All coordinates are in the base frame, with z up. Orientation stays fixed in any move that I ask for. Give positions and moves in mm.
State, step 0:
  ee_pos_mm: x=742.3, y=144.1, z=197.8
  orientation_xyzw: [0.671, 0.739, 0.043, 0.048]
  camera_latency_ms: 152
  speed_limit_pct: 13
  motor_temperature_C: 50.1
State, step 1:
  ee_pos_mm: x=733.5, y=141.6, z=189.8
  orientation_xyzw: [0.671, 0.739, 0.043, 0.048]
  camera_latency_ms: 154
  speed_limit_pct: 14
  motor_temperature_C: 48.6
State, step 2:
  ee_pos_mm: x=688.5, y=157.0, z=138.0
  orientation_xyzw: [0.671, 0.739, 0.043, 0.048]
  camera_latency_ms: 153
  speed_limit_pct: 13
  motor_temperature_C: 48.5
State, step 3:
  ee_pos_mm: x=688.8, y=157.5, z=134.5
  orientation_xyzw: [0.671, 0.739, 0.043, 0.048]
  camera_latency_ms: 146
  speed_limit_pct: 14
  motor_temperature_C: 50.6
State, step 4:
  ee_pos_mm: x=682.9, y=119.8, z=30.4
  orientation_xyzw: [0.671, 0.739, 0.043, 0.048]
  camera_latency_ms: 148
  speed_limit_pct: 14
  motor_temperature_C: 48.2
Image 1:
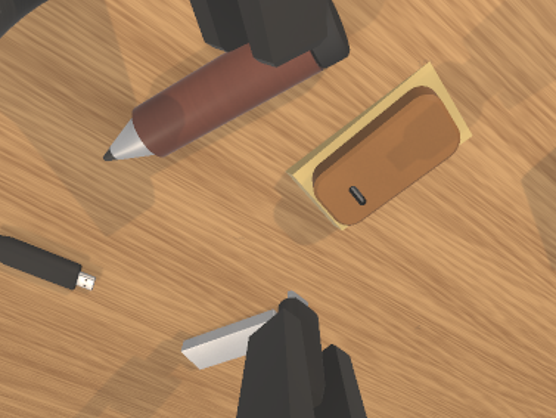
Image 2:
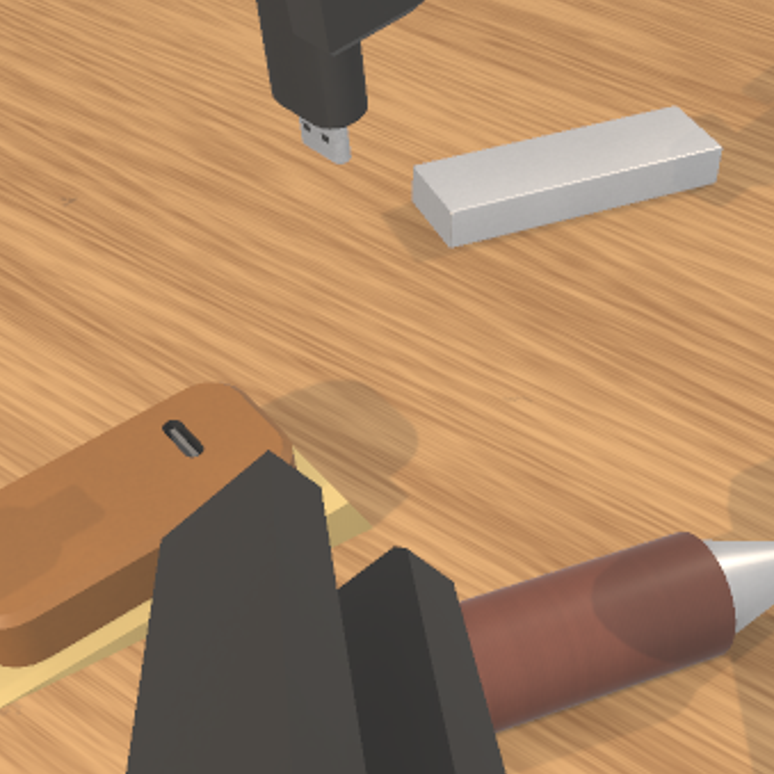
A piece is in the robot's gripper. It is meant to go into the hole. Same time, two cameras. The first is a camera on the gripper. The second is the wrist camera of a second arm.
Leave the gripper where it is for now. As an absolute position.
x=682.9, y=119.8, z=30.4
